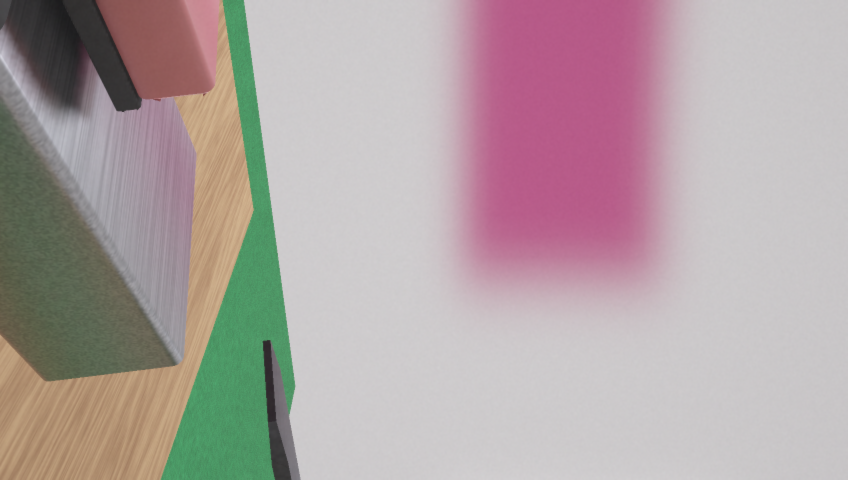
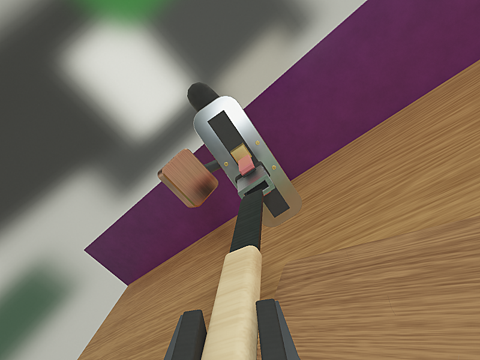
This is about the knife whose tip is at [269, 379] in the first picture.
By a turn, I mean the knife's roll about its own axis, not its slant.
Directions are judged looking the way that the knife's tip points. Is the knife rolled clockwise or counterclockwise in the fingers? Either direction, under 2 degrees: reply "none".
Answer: counterclockwise
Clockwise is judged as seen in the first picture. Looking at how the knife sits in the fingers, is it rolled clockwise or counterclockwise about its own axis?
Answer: clockwise
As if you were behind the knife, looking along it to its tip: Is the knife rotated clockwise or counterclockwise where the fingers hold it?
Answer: counterclockwise
